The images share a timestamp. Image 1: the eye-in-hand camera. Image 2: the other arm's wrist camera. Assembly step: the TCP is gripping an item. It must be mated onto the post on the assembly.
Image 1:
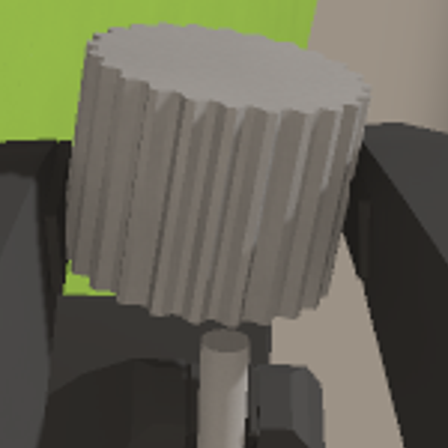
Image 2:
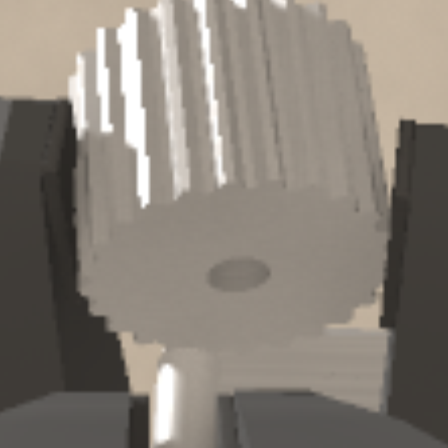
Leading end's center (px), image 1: [195, 260]
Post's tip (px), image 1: [225, 340]
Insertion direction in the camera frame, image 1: [-0.03, 0.93, 0.36]
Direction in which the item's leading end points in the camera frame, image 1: [-0.16, 0.92, 0.35]
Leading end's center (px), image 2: [238, 275]
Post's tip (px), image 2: [189, 363]
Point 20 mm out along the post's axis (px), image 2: [199, 180]
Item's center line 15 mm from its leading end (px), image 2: [223, 146]
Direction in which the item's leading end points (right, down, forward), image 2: [0.06, 0.87, -0.49]
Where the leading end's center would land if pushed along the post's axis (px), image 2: [234, 379]
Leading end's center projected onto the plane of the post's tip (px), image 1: [191, 351]
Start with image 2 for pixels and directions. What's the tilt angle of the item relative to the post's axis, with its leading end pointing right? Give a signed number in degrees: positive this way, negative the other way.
7
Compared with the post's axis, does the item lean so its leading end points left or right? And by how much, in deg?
7° right
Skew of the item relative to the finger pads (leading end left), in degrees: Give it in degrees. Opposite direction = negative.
-12
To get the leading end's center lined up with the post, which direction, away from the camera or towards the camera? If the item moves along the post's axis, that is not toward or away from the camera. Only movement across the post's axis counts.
Towards
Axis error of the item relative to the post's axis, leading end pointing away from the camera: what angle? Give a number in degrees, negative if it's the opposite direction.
0
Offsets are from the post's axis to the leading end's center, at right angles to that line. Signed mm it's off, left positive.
-4 mm
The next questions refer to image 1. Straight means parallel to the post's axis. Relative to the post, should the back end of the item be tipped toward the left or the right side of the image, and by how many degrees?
Toward the left side, 7 degrees
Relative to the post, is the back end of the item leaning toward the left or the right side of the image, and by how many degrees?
Toward the right side, 7 degrees
